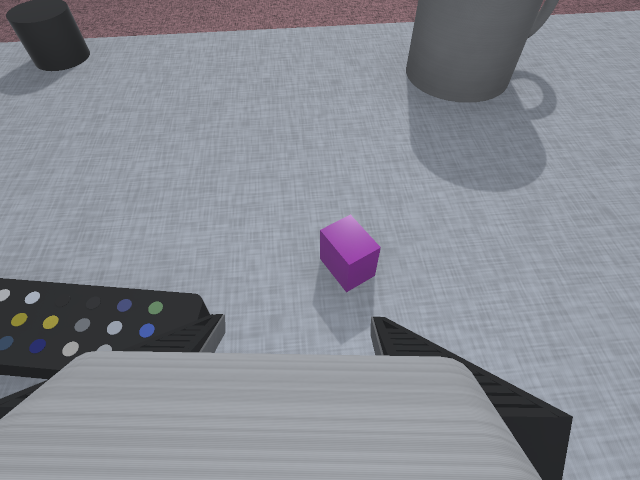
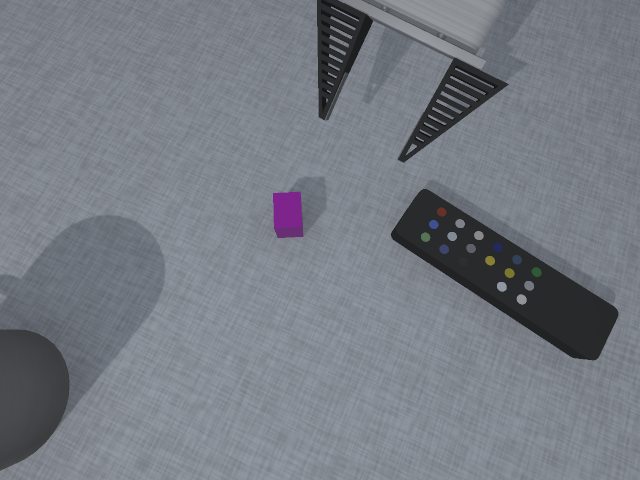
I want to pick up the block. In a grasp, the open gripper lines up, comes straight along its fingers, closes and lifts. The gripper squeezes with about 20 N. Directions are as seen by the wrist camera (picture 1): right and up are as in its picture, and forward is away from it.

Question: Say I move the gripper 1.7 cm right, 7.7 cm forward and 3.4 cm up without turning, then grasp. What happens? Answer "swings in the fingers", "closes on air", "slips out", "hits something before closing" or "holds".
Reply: holds

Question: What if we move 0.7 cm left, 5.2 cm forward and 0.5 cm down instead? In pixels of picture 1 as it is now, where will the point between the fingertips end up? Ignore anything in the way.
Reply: (290, 311)

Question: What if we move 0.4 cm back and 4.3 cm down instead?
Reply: (297, 442)

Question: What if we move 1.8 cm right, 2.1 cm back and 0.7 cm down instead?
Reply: (350, 358)

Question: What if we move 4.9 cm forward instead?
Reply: (303, 303)

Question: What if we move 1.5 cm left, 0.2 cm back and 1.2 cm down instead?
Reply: (256, 358)

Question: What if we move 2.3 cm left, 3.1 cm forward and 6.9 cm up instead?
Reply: (252, 159)

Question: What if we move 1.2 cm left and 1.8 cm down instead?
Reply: (264, 372)
